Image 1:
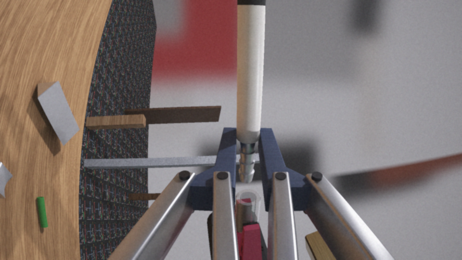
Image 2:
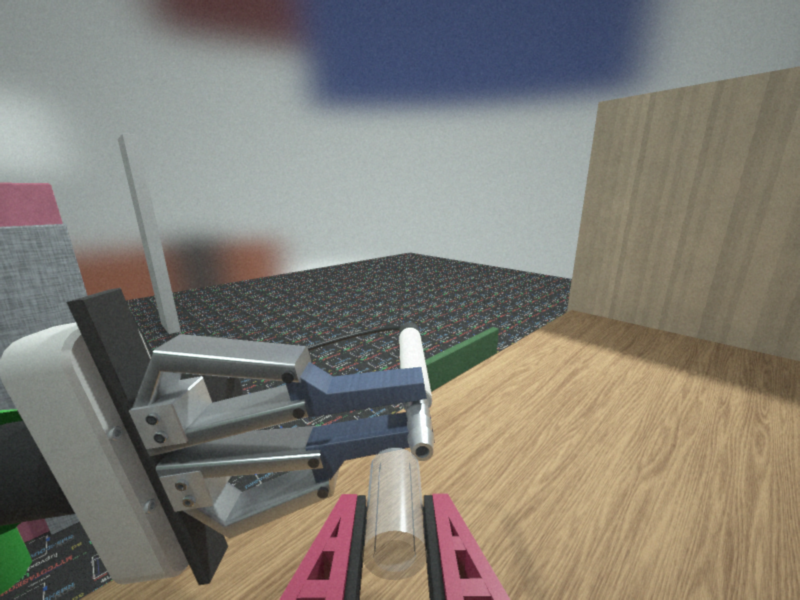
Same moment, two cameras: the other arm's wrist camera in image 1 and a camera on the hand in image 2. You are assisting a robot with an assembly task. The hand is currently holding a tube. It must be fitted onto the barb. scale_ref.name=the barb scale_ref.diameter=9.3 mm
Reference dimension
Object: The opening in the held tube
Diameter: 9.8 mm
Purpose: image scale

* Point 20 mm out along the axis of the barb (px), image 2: (428, 504)
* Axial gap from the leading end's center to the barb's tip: 7 mm

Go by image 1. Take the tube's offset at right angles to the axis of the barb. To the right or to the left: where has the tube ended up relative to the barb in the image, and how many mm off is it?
To the right, 2 mm

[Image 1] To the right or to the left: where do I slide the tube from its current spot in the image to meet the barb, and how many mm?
To the left, 2 mm
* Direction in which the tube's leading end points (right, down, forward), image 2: [-0.01, -0.27, 0.96]
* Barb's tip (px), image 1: (246, 179)
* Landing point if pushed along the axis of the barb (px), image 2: (395, 452)
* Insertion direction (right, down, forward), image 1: [0.00, -0.89, -0.46]

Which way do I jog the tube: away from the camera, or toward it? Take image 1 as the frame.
away

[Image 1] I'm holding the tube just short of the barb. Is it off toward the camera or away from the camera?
It's off toward the camera.
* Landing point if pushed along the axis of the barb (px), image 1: (248, 188)
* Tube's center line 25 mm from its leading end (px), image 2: (394, 547)
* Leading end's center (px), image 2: (394, 467)
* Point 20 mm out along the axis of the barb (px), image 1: (244, 202)
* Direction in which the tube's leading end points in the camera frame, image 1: [0.00, -0.89, -0.46]
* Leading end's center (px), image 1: (248, 197)
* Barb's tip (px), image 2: (422, 451)
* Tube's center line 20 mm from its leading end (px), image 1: (246, 219)

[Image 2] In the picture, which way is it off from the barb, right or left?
left
